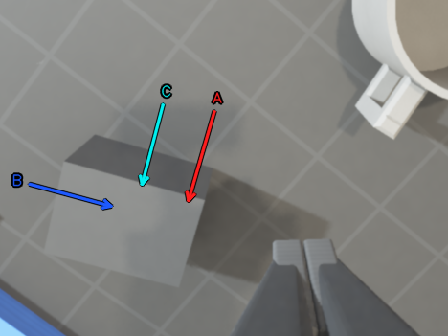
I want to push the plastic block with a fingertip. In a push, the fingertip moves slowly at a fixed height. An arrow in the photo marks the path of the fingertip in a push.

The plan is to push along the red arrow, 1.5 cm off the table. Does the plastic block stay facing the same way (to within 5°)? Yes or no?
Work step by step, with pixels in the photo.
The push goes from (214, 111) to (188, 200).
In the photo, it goes mostly down.
The center of mass is at (134, 207). Projected to the push's height, it's at (138, 199).
The push's line passes right of the center of mass.
Pushing down, right of the center of mass, turns it clockwise.
Answer: No
